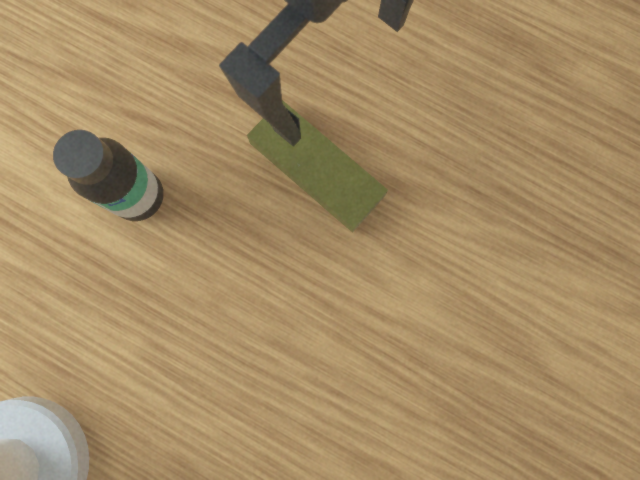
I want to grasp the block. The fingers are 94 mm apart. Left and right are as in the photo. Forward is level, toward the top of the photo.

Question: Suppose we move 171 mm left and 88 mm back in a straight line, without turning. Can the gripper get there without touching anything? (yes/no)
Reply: no
